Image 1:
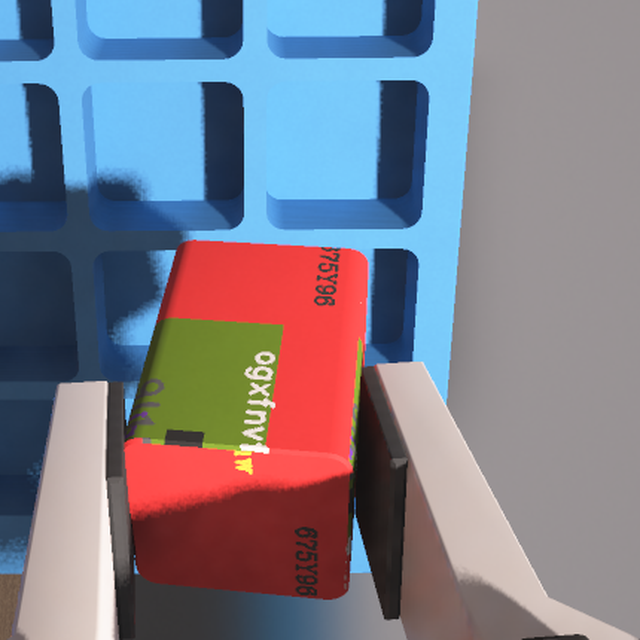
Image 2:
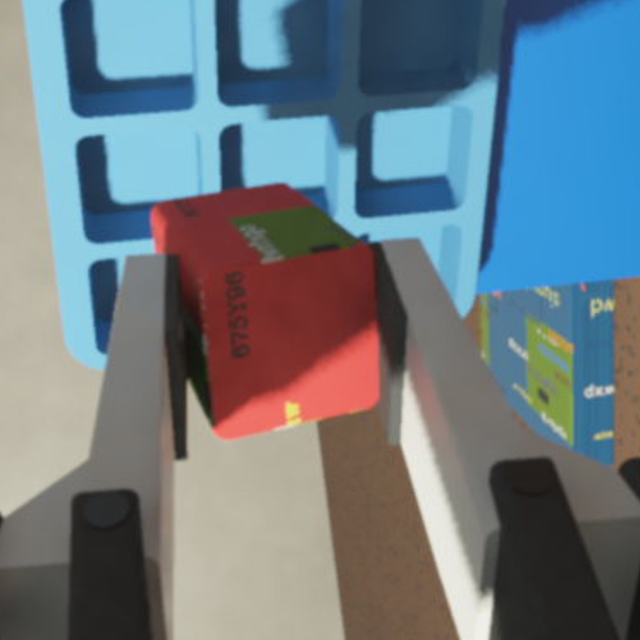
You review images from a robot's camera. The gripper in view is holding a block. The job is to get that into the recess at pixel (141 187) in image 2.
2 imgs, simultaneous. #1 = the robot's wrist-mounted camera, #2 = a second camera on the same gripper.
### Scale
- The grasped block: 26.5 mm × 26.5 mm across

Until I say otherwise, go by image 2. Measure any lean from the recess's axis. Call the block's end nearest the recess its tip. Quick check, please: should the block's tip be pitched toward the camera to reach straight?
Yes
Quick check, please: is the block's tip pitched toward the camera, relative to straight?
No
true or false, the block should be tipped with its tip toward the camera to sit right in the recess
true
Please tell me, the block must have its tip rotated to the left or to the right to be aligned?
To the right.
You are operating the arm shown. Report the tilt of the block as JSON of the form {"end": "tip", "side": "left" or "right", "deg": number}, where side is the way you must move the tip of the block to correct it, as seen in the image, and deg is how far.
{"end": "tip", "side": "right", "deg": 9}
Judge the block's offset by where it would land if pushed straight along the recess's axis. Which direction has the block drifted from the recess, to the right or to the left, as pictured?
It has drifted to the right.
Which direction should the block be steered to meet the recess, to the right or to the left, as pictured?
It should be steered to the left.
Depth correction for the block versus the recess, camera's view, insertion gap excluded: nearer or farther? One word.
farther
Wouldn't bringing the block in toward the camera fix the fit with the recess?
No
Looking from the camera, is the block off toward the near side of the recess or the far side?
Near side
